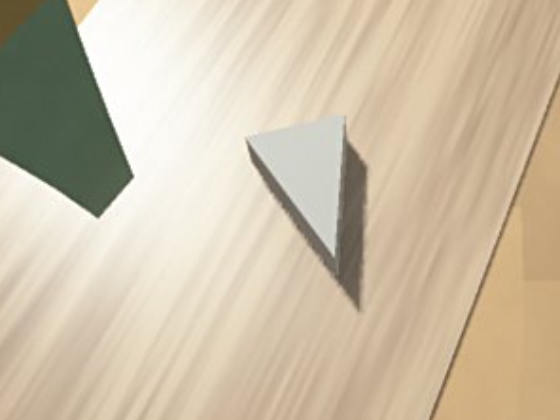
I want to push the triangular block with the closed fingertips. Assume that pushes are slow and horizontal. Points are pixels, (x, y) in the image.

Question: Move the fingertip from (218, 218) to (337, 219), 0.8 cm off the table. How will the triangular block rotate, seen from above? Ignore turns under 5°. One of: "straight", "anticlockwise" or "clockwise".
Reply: anticlockwise
